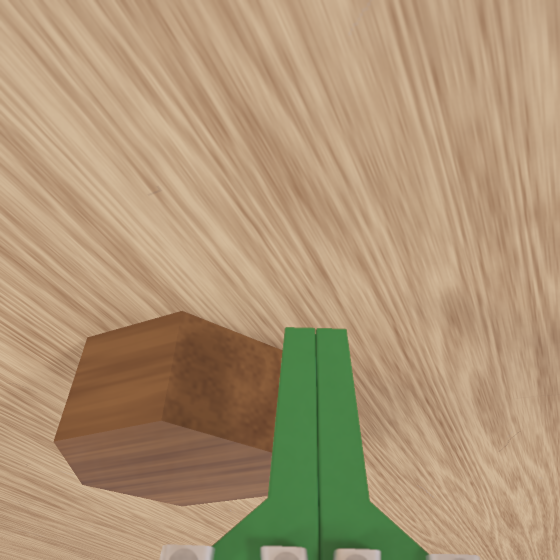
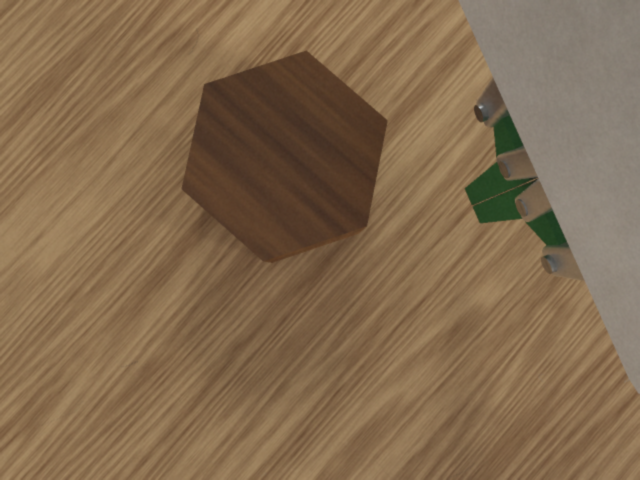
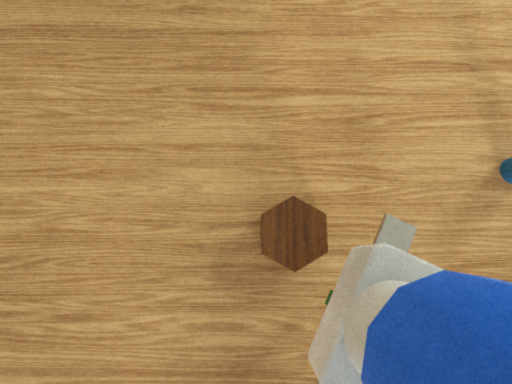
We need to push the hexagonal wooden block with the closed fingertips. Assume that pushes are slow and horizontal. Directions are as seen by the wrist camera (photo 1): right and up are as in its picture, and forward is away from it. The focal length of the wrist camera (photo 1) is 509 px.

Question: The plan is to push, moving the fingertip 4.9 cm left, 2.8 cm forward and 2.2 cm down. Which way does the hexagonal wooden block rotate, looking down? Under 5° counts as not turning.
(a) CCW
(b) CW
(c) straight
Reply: a

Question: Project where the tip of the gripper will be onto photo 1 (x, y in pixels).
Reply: [125, 409]

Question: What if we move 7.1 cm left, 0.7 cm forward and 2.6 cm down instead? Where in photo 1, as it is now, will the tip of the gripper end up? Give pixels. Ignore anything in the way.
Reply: [1, 453]

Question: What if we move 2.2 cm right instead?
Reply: [416, 338]

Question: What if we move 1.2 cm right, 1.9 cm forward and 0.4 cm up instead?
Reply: [357, 317]
